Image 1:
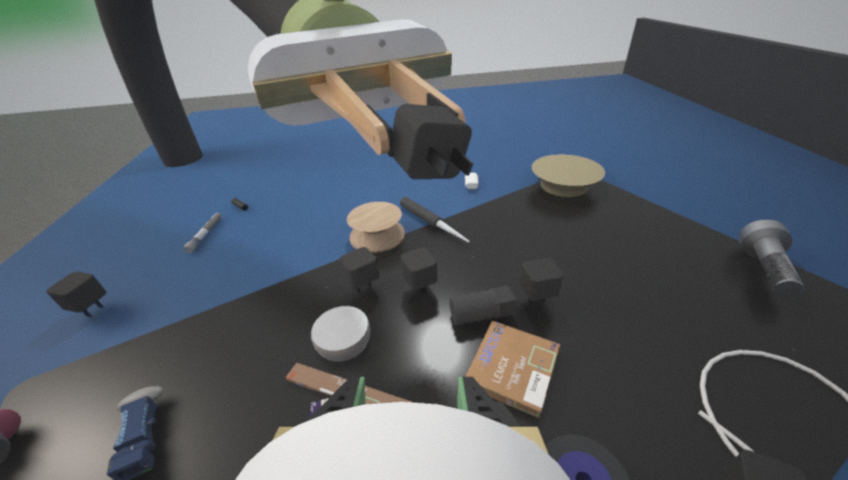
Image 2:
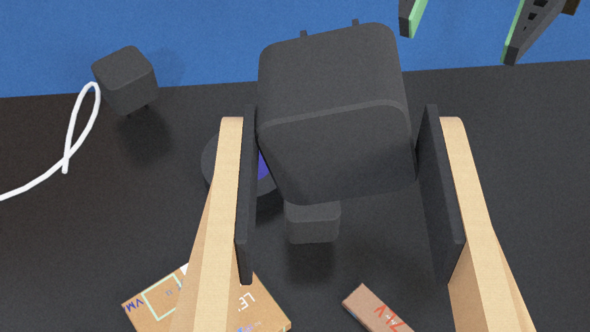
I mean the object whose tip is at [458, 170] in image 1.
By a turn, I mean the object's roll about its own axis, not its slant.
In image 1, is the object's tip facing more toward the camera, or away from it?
toward
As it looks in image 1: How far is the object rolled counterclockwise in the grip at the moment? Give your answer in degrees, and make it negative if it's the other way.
-15.0
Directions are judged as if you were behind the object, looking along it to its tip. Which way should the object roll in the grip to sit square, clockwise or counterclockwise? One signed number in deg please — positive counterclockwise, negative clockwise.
-15.0
